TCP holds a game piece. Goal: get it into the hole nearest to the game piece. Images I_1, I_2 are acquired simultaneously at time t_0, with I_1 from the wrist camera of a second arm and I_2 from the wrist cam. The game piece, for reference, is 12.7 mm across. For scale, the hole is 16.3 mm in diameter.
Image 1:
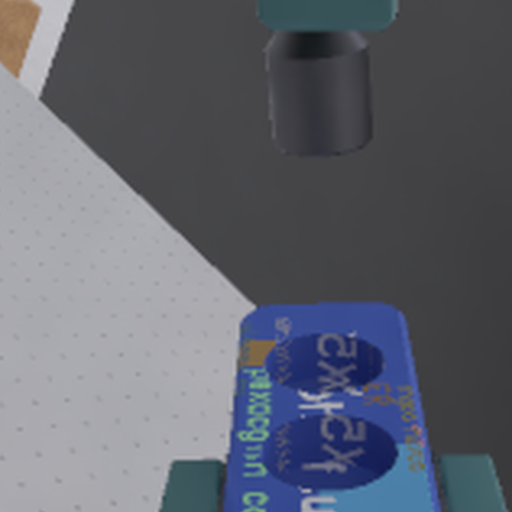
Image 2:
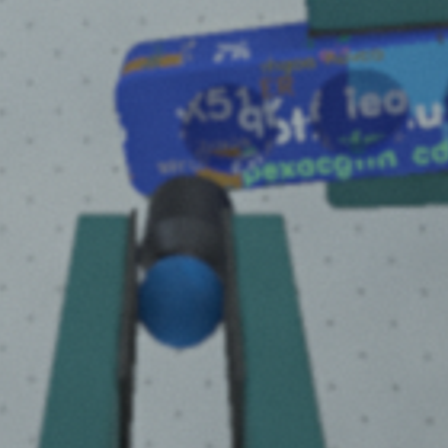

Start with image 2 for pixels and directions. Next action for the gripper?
Tilt the game piece's tail end 3.2 degrees toward the camera, pivoting on its leading end. Move the game piece 5 mm right. Then push it straight in.
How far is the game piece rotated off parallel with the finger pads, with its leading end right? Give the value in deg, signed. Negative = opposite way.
4.1
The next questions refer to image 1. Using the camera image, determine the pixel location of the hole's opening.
(324, 362)
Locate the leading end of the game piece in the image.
(323, 142)
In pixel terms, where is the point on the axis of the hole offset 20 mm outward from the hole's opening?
(321, 223)
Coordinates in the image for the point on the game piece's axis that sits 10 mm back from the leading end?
(317, 65)
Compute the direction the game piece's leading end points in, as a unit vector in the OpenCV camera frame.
[0.08, 0.91, 0.40]
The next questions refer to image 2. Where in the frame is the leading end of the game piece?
(191, 211)
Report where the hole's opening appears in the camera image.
(229, 129)
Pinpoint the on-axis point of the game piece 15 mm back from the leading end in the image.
(184, 269)
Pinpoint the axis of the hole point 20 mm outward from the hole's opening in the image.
(226, 182)
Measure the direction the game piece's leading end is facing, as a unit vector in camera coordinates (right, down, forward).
[0.11, -0.38, 0.92]
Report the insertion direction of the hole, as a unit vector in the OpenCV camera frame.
[0.11, -0.33, 0.94]
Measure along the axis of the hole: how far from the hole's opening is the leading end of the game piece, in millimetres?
29 mm
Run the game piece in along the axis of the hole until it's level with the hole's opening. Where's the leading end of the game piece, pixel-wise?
(201, 129)
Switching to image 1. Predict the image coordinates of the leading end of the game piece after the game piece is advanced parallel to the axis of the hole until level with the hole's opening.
(327, 345)
